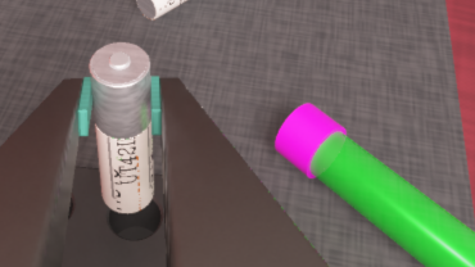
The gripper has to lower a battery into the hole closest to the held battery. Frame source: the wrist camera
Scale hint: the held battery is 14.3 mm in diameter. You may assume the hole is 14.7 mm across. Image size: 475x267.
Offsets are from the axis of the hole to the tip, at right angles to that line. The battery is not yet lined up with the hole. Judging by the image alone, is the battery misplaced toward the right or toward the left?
Toward the left
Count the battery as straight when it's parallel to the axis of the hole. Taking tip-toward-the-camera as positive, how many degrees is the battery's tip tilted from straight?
-2 degrees
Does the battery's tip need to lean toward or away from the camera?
It needs to lean toward the camera.
